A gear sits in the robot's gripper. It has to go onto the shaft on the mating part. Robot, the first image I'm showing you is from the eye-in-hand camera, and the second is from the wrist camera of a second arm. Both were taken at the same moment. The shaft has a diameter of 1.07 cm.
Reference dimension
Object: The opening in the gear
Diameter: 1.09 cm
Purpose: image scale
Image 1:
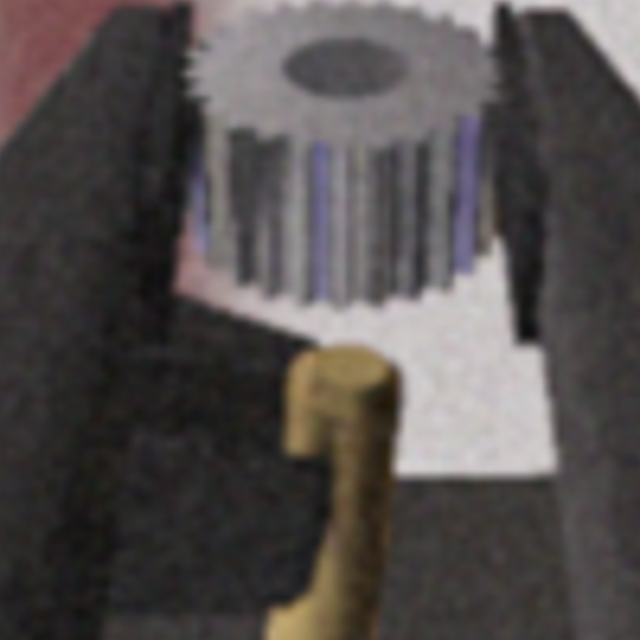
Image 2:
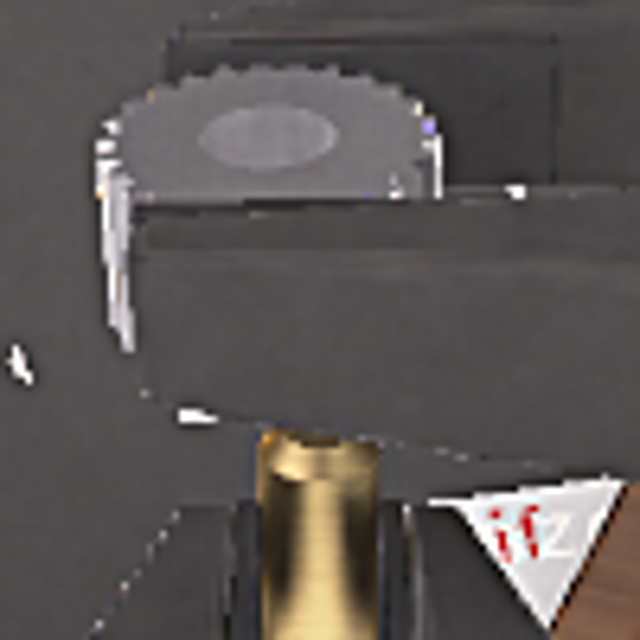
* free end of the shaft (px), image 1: (350, 363)
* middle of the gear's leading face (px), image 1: (345, 223)
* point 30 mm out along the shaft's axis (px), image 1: (378, 81)
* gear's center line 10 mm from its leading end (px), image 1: (345, 127)
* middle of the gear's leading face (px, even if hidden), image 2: (275, 305)
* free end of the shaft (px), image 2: (319, 428)
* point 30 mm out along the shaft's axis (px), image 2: (318, 110)
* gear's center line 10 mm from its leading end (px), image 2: (270, 201)
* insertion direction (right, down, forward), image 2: [0.00, 0.89, 0.45]
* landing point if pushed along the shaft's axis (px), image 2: (277, 437)
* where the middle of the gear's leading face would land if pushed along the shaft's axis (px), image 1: (334, 338)

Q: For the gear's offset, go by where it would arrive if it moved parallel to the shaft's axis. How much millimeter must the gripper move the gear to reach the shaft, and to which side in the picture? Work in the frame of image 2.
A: 4 mm to the right

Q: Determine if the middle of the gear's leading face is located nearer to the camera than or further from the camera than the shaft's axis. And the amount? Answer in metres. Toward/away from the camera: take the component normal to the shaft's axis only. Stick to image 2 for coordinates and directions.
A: 0.001 m nearer

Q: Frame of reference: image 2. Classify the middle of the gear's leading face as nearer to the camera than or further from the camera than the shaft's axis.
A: nearer

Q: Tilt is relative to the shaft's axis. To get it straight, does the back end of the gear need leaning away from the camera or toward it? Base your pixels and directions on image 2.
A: Away from the camera

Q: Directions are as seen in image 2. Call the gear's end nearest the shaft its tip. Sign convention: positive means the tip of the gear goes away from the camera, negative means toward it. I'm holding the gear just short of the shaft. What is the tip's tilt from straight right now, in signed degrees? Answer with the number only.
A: 4

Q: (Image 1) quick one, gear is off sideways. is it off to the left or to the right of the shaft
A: to the left

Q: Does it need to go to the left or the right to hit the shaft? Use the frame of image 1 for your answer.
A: right
